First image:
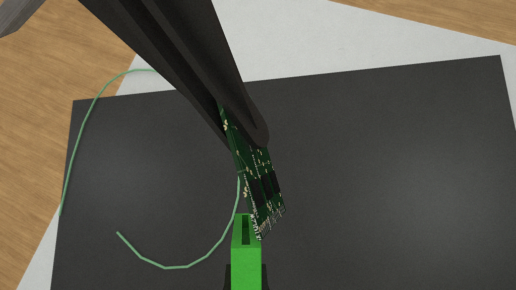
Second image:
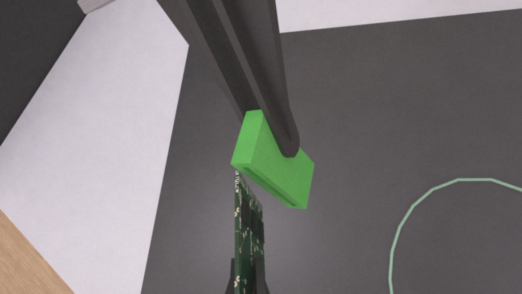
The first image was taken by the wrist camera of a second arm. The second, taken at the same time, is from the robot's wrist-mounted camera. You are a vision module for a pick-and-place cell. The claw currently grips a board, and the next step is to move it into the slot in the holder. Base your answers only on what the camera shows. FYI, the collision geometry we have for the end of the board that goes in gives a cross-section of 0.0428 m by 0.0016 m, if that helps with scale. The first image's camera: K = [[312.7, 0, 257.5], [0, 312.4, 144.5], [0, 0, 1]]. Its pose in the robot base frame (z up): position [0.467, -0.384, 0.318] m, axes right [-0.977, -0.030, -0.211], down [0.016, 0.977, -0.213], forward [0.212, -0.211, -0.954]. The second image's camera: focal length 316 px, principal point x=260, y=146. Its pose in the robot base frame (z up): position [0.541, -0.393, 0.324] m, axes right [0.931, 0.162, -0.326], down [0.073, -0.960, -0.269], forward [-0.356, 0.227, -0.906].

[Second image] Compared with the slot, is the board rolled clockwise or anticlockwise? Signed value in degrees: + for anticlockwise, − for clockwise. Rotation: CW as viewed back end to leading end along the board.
-18.7

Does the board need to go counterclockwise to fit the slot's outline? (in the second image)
Yes

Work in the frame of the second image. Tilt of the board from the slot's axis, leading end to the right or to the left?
left

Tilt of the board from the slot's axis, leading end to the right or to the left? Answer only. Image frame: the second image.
left

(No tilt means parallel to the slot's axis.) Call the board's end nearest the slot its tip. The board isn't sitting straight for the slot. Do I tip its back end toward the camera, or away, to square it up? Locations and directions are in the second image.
Away

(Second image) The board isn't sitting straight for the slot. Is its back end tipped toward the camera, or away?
Toward

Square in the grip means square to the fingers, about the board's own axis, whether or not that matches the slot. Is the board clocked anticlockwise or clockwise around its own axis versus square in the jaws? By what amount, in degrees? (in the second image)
14.7° anticlockwise

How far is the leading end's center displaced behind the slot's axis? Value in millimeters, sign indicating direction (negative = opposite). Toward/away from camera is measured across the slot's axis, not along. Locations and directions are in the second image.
6
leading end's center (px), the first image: x=274, y=223
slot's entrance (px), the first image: x=245, y=227
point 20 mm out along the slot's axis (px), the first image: x=245, y=176
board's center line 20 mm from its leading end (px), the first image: x=259, y=175
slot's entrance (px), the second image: x=272, y=188
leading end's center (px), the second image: x=250, y=190
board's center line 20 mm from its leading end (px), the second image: x=251, y=234
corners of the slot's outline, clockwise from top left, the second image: x=241, y=167, x=247, y=167, x=297, y=206, x=292, y=205
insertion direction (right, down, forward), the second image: [0.24, -0.88, 0.41]
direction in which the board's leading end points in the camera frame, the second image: [-0.04, -0.86, 0.50]
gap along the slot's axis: 1 mm
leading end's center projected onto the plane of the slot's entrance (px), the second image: x=250, y=187
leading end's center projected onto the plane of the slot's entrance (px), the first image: x=274, y=226
